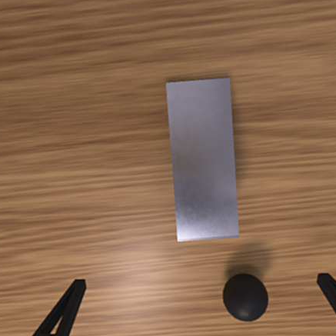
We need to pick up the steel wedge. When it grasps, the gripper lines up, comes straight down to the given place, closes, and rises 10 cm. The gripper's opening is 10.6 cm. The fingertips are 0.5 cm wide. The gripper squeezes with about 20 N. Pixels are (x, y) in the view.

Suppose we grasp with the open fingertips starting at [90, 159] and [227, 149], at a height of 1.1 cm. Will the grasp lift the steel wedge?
No.
